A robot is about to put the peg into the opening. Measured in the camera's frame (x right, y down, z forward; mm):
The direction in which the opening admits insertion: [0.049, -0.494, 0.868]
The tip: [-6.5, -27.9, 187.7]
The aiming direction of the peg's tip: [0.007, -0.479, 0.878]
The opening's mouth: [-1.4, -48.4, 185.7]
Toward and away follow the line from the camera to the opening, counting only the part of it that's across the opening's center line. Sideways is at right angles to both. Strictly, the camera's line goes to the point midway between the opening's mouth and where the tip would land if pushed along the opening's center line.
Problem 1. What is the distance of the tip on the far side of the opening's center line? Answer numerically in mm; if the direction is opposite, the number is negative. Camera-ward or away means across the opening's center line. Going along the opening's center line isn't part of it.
19

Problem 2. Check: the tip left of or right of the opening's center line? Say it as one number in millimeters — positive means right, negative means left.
-1

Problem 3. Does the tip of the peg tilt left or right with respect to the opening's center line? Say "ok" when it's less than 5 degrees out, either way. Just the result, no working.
ok

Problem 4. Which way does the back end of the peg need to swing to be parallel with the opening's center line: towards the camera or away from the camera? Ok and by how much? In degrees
1 degree away
